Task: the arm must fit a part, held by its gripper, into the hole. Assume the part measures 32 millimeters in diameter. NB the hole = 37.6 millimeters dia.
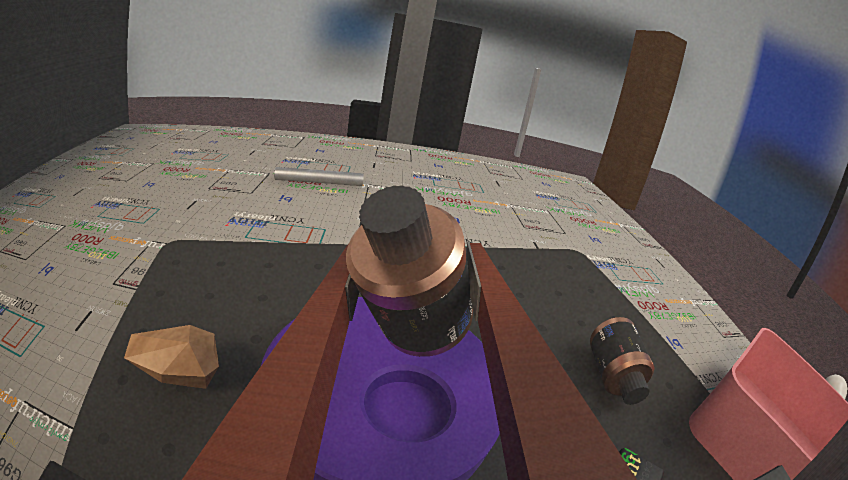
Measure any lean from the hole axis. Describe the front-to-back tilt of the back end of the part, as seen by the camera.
Leaning toward the camera

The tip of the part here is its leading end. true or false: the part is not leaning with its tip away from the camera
false

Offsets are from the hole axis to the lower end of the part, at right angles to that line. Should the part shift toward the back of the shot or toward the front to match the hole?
Toward the front

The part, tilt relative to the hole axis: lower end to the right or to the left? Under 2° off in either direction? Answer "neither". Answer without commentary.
Right

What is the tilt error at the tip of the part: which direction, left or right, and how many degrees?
Right, 15°

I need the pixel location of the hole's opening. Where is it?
(408, 400)

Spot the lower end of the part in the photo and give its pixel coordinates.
(427, 316)

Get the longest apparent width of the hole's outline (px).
88 px

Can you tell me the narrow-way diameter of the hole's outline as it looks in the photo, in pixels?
69 px

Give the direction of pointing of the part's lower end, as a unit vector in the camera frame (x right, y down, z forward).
[0.17, 0.65, 0.74]

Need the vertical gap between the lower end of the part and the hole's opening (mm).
46.1 mm

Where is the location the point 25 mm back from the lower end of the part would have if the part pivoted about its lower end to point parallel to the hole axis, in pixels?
(441, 256)

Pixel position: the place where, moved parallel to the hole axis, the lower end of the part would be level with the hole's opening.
(408, 394)
